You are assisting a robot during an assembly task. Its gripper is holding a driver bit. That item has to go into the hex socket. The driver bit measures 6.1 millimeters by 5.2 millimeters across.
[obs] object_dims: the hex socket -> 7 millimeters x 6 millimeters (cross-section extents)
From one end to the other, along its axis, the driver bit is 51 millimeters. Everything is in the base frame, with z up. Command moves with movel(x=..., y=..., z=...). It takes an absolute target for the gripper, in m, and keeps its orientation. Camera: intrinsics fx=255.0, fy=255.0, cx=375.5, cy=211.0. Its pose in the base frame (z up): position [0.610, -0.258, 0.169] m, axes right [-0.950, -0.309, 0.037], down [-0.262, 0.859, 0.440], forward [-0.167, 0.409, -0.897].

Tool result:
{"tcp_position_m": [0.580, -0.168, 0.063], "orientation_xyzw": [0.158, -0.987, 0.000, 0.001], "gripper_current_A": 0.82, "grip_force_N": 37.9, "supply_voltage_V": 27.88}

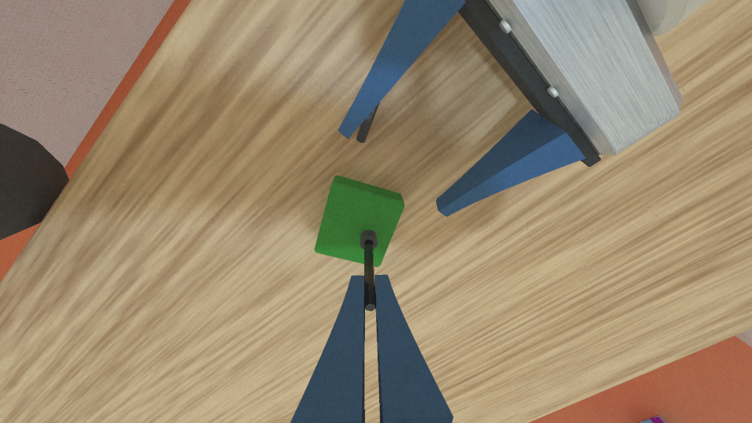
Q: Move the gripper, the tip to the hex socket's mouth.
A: movel(x=0.580, y=-0.168, z=0.059)
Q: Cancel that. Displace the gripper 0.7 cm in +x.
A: movel(x=0.587, y=-0.168, z=0.063)
